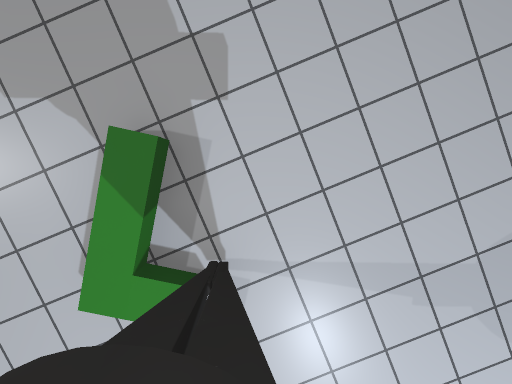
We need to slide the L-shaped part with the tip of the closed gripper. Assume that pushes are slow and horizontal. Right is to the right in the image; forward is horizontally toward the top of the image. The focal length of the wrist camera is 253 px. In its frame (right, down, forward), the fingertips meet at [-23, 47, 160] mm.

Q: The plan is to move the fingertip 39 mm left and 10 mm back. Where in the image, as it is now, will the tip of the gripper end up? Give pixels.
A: [157, 282]

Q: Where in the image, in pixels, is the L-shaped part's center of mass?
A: [137, 243]

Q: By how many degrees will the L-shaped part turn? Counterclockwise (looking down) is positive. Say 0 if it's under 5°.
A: -19
